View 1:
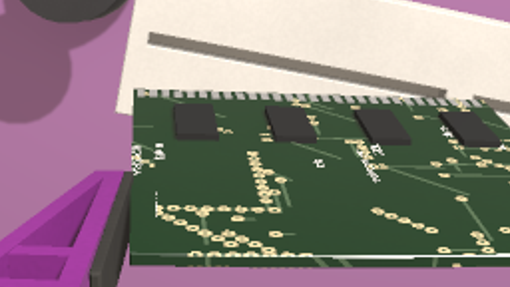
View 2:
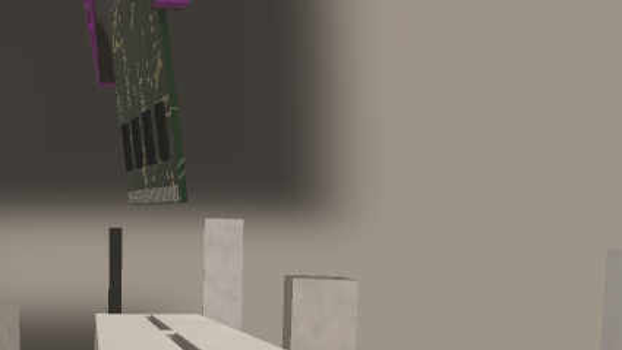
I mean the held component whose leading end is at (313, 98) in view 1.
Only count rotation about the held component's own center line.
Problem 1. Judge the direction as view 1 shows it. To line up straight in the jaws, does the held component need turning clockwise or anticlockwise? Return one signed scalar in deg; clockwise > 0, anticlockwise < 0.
-2.7
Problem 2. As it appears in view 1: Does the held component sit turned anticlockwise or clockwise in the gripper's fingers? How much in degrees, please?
clockwise, 2.7°
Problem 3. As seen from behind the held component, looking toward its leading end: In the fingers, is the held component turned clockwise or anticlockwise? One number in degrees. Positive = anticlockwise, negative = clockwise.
-2.7
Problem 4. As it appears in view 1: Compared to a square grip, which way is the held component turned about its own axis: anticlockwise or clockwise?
clockwise
